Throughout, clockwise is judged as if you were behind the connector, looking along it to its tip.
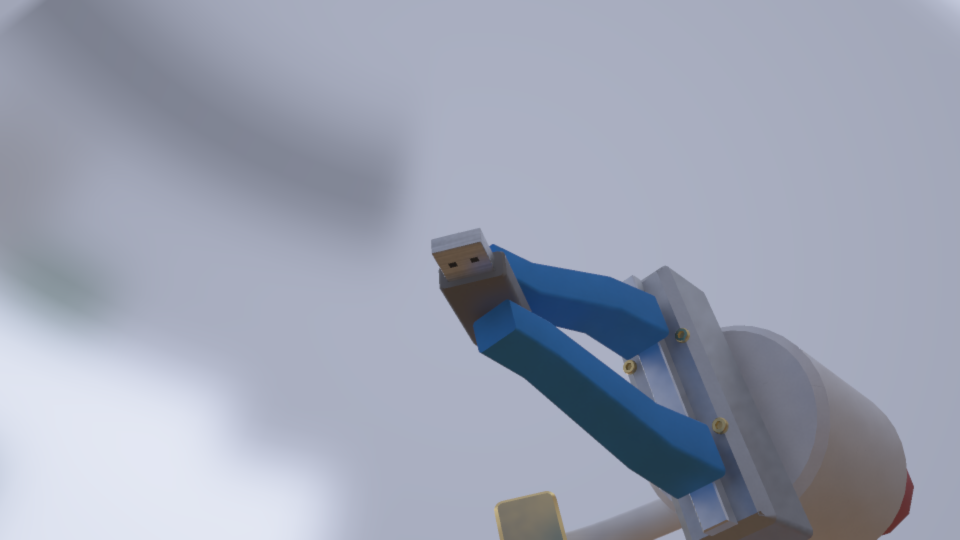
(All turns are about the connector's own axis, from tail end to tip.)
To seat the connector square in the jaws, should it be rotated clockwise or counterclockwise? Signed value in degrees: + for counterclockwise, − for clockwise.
-7.2
